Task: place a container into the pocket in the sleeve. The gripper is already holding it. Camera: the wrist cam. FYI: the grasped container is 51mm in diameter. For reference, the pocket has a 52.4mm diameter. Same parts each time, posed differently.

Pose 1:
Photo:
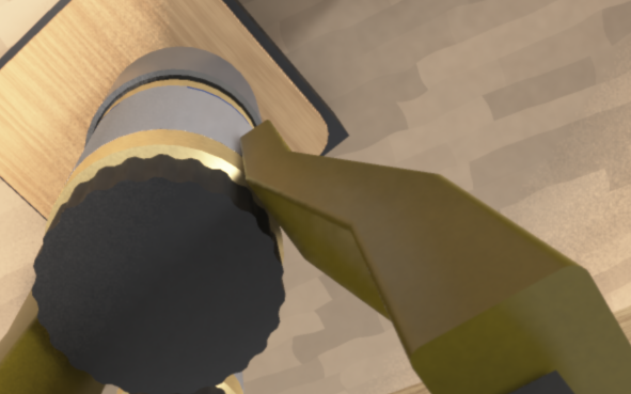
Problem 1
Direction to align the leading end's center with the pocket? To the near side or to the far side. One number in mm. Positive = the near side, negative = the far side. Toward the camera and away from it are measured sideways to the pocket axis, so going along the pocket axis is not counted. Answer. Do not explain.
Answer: 0.0
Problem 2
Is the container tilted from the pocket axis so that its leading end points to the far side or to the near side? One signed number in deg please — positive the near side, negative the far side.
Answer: 0
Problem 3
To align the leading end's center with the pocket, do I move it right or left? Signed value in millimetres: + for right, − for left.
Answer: 0.0
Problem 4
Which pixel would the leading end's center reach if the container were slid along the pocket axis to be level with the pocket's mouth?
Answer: (176, 160)

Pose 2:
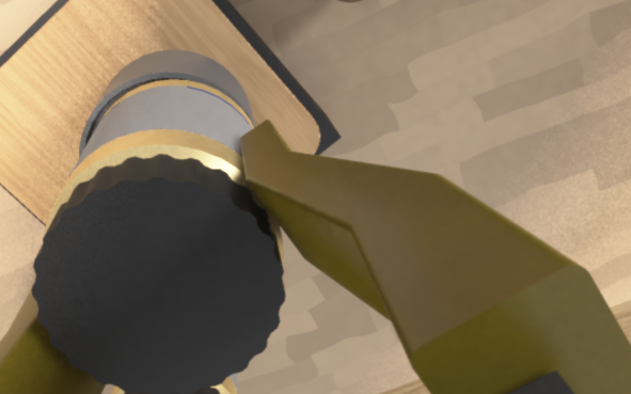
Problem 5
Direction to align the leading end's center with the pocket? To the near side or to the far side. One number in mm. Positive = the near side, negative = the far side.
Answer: -1.6
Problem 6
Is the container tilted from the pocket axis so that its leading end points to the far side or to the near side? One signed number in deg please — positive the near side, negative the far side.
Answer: 0
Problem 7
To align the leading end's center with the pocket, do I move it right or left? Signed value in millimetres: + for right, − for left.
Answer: -1.8
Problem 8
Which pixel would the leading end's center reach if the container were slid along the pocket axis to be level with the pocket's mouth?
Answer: (176, 158)

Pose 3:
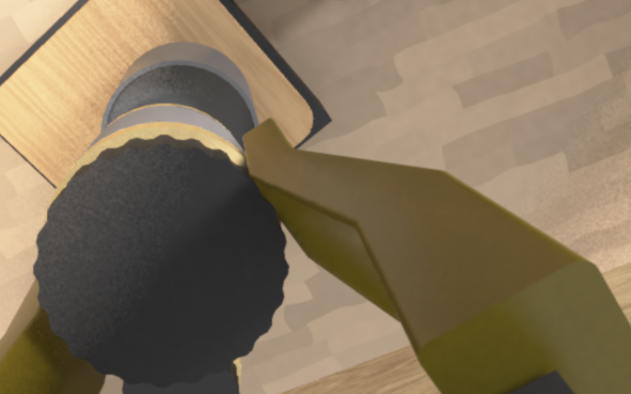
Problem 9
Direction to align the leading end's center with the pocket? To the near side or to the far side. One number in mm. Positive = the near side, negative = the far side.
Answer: 4.8
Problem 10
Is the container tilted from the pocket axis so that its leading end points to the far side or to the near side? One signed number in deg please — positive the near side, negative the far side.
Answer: -11
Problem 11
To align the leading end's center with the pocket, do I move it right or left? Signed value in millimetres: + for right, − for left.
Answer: 2.3
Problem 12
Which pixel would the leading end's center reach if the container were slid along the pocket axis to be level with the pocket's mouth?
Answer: (171, 150)

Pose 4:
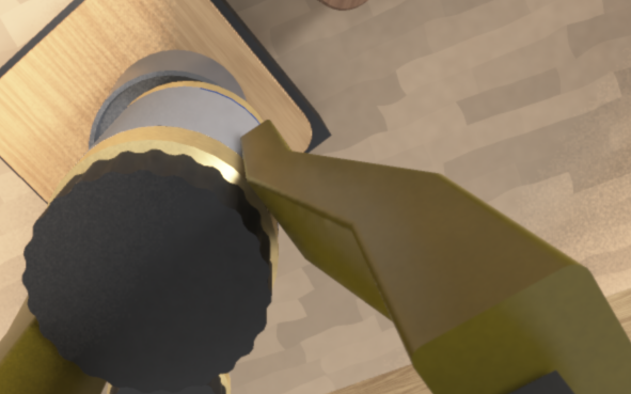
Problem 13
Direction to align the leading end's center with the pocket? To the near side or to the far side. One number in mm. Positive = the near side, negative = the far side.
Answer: -4.8
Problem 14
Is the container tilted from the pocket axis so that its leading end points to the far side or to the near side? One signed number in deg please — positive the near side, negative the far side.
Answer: 0
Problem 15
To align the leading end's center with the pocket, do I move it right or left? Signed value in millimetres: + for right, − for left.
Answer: -6.5
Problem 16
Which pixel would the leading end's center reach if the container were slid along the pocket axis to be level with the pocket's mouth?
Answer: (193, 141)

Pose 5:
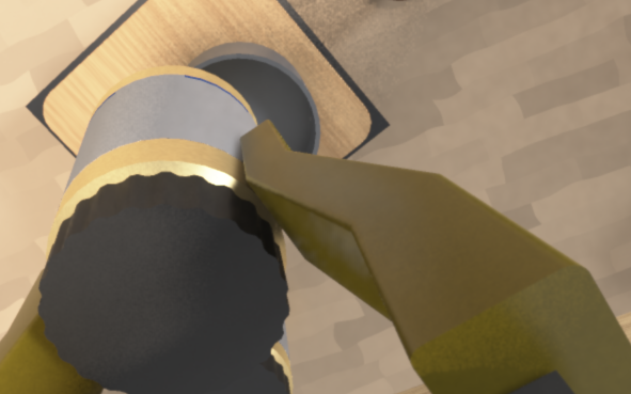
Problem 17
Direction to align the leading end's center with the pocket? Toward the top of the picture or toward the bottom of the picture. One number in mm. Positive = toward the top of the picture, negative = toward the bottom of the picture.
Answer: -4.7
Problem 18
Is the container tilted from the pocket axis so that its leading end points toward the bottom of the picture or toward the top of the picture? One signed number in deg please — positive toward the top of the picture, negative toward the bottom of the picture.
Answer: 11
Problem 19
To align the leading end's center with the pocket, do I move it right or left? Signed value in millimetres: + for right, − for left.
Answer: 19.2
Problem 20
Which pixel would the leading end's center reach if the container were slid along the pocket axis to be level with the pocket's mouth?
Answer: (183, 120)

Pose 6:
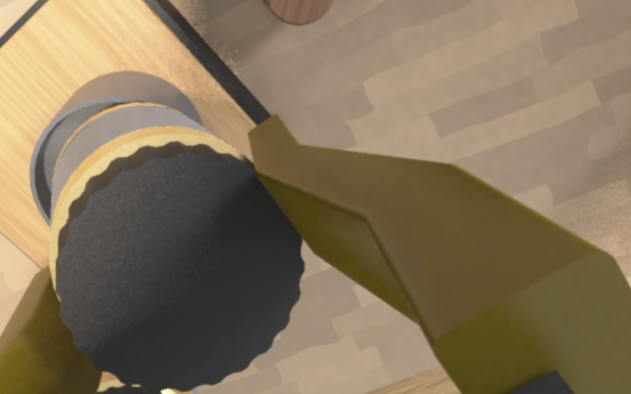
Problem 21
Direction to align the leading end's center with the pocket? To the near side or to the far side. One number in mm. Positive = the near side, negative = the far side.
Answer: -4.6
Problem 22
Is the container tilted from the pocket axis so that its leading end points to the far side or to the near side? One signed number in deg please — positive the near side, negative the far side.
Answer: -12
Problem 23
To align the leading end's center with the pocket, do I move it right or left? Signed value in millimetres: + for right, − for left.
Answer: -6.7
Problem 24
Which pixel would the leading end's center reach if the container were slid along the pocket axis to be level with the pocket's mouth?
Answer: (142, 175)

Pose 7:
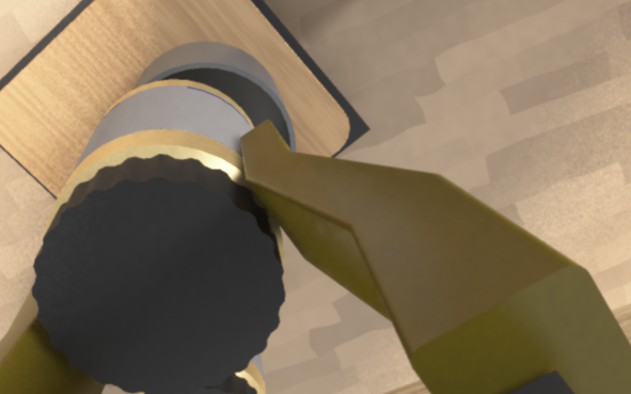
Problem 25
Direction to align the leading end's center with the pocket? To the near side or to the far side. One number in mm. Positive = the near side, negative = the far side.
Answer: 1.7
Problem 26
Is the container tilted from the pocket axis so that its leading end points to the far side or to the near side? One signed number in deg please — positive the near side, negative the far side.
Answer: 0
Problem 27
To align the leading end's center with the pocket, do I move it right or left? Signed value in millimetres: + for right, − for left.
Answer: 8.4
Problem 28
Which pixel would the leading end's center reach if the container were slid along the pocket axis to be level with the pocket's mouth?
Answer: (177, 155)

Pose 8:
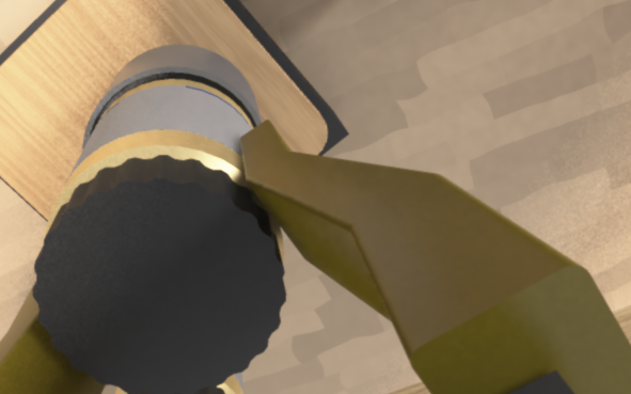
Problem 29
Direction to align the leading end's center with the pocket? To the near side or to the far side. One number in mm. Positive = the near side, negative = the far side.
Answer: 0.7
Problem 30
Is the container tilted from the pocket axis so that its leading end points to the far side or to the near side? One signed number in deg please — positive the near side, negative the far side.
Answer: 0
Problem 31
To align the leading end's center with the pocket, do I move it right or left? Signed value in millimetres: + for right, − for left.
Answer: -0.1
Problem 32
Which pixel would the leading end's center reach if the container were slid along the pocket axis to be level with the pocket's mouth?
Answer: (175, 160)
